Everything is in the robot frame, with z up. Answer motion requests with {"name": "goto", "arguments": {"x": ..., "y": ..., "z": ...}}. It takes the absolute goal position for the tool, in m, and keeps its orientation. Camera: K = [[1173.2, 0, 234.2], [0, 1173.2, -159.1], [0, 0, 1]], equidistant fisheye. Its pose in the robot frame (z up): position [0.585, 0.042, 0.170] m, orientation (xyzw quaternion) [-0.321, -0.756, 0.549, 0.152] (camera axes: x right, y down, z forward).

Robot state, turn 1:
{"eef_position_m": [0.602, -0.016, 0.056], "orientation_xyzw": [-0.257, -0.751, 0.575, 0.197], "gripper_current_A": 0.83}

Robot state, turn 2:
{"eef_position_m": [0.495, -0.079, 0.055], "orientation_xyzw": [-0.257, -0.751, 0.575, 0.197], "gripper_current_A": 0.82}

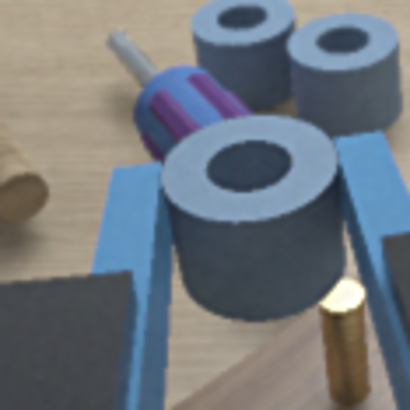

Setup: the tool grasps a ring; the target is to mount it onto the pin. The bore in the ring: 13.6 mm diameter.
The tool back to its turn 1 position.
{"name": "goto", "arguments": {"x": 0.602, "y": -0.016, "z": 0.056}}
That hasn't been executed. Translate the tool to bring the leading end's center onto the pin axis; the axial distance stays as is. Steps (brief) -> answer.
Now at [0.495, -0.079, 0.055]
Move by [-0.010, 0.006, 0.000]
x: 0.495 - 0.010 = 0.485
y: -0.079 + 0.006 = -0.073
z: 0.055 + 0.000 = 0.055
So: {"name": "goto", "arguments": {"x": 0.485, "y": -0.073, "z": 0.055}}
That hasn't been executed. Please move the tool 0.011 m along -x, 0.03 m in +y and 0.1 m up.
{"name": "goto", "arguments": {"x": 0.484, "y": -0.049, "z": 0.155}}
